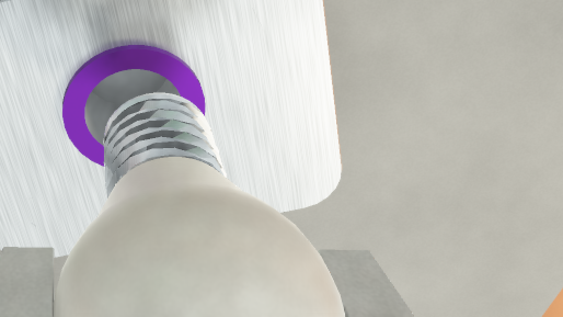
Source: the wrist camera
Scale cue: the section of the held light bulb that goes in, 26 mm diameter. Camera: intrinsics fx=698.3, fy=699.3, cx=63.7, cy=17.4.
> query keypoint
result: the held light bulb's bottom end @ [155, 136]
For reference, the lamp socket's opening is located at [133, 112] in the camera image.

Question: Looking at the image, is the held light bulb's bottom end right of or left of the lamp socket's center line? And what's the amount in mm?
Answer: Right, 4.3 mm

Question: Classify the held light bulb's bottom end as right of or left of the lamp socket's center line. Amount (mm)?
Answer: Right, 4.3 mm

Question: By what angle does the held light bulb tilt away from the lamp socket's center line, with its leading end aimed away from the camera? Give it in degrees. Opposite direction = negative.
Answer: 0

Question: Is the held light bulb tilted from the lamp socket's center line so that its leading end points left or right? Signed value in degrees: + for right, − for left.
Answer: 0

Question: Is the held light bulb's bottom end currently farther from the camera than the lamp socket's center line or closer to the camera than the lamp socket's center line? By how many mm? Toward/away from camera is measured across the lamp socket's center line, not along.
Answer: Closer, 5.8 mm

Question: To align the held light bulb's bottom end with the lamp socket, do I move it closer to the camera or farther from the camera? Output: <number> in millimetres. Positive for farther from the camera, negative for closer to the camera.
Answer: 5.8
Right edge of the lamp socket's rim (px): [182, 103]
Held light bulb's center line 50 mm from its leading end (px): [189, 301]
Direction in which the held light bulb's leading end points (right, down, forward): [0.00, -0.42, 0.91]
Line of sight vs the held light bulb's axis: 35 deg
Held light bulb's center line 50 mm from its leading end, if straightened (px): [191, 300]
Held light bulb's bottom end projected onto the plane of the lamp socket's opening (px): [146, 91]
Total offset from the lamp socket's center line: 7.2 mm
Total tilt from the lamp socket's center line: 0 deg
